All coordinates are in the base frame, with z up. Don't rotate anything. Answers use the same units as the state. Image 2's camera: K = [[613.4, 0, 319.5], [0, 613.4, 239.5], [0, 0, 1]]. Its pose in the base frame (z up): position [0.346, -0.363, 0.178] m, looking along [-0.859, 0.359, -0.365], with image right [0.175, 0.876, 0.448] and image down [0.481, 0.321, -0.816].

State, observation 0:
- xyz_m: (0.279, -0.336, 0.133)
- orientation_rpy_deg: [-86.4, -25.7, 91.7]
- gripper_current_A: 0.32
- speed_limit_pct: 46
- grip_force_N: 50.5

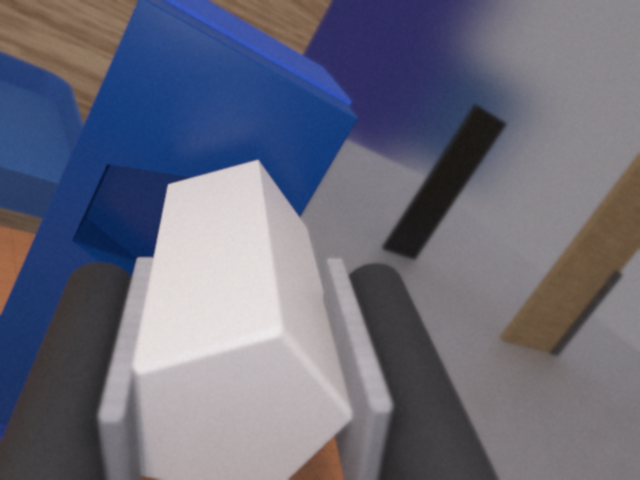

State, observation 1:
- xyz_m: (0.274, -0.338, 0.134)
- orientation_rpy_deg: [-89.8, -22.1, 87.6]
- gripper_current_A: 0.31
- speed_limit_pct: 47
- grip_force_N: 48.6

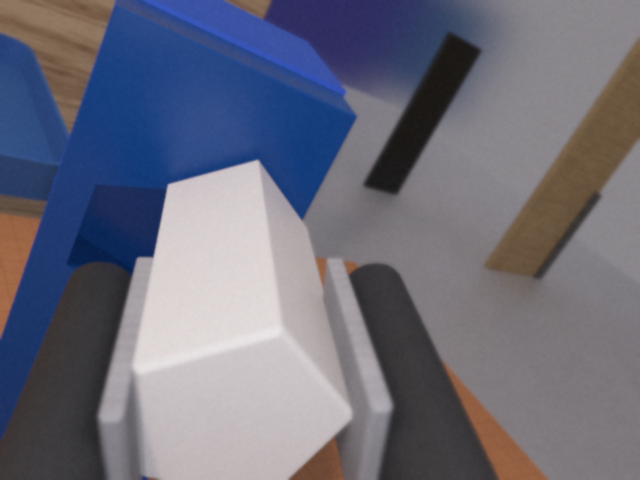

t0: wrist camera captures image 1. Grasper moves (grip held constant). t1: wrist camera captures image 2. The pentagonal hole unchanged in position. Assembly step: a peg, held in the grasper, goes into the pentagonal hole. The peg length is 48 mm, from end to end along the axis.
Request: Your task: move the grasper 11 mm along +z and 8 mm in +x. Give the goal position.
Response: (0.282, -0.338, 0.145)
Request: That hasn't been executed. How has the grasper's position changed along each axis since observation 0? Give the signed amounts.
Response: (-0.005, -0.002, 0.001)
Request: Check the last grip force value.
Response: 48.6 N
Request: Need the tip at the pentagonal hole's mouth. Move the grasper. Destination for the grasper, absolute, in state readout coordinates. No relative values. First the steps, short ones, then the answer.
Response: Now at (0.274, -0.338, 0.134)
Move by (-0.002, -0.012, -0.010)
x: 0.274 - 0.002 = 0.272
y: -0.338 - 0.012 = -0.350
z: 0.134 - 0.010 = 0.124
Answer: (0.272, -0.350, 0.124)
